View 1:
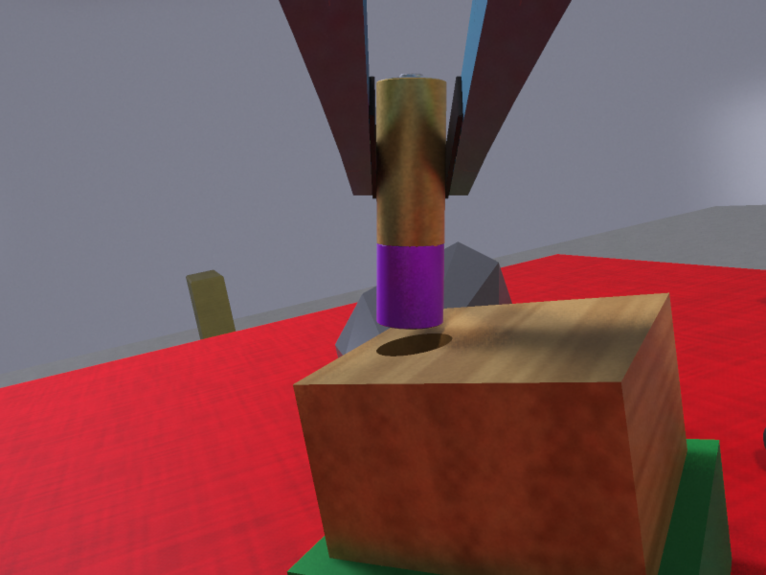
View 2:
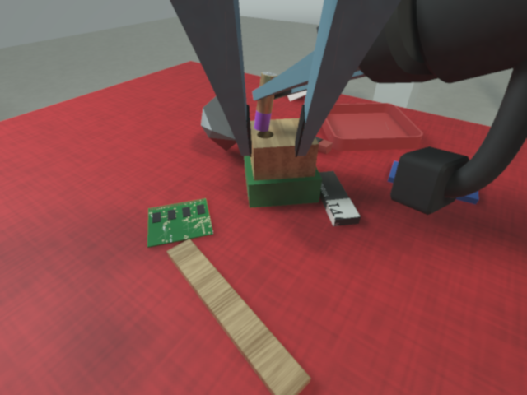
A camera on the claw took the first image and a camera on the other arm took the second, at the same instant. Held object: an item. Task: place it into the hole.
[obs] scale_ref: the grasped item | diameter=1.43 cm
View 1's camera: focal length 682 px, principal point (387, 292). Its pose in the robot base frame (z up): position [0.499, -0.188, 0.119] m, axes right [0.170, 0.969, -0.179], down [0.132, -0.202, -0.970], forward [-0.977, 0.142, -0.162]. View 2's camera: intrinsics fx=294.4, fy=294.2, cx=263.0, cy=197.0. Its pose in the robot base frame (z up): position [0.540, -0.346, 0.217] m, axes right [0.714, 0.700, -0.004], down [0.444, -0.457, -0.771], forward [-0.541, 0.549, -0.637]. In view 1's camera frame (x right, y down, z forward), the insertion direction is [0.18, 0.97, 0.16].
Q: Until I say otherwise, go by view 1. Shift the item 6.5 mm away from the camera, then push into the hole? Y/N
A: No. That move goes the wrong way. Tilt the item's rear end 10.3° left, pivoting on its leading end. Move the item 6.5 mm towards the camera. Then push it straight in.
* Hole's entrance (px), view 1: (414, 344)
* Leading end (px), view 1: (410, 322)
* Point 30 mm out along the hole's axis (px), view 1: (388, 199)
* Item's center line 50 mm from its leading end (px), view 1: (411, 81)
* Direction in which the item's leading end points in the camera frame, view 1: [0.00, 0.99, 0.17]
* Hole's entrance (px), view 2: (265, 134)
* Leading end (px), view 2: (261, 128)
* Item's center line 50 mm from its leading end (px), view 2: (269, 73)
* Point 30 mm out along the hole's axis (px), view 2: (265, 103)
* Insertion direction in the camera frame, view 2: [0.00, 0.77, 0.64]
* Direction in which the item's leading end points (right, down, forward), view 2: [-0.15, 0.82, 0.55]
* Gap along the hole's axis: 3.2 mm
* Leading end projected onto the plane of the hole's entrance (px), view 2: (261, 131)
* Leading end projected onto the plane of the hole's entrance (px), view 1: (412, 337)
